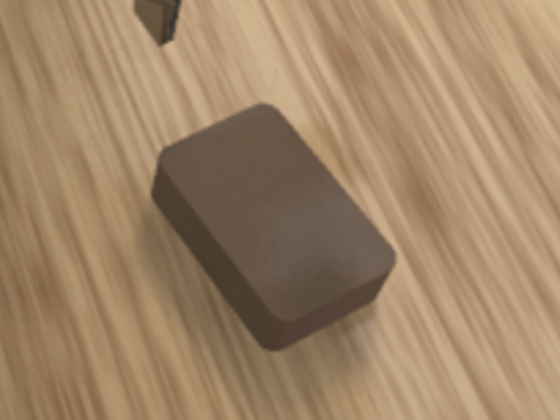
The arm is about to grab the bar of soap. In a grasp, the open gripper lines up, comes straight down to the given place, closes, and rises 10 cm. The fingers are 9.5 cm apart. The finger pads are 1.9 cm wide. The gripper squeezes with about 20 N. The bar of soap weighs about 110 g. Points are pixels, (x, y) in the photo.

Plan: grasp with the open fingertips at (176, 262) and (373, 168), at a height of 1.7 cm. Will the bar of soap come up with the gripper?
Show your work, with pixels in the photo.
Way in: clear.
The fingers overlap it by 0.9 cm from their tips.
Width at the pads: 5.7 cm
Once gripped, the pads press on it head-on.
Weight: about 110 g
Center of mass: (268, 223), 0.0 cm horizontally from the middle of where it's gripped
The pads can hold that.
Answer: Yes
